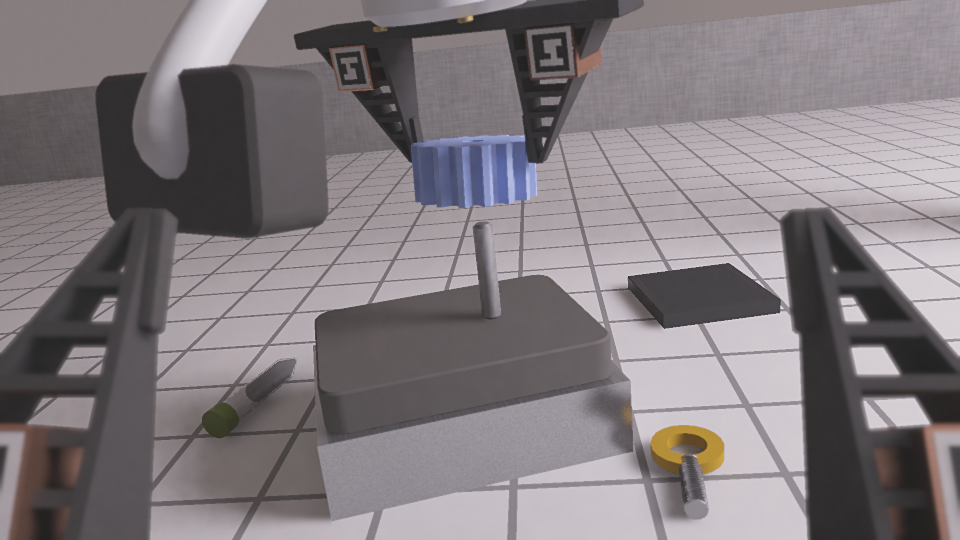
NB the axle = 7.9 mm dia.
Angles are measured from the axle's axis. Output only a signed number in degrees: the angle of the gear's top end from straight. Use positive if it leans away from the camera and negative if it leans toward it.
4
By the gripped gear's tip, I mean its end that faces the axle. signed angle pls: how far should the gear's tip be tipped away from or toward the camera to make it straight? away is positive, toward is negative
+4°
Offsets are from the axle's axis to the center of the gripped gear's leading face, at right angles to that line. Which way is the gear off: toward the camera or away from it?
Toward the camera, 2.3 mm.
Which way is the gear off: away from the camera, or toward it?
toward
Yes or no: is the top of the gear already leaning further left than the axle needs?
no
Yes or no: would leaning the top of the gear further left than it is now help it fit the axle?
yes
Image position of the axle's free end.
(482, 223)
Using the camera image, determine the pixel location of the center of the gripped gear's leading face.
(476, 196)
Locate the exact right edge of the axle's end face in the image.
(489, 222)
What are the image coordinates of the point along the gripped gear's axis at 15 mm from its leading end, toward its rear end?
(473, 157)
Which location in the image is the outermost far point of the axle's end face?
(482, 221)
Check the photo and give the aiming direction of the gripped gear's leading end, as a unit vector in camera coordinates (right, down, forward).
[0.06, 0.97, 0.25]
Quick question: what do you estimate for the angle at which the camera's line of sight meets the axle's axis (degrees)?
75
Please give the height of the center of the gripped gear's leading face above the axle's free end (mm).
11.3
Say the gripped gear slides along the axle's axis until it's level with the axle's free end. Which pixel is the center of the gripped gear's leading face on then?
(479, 225)
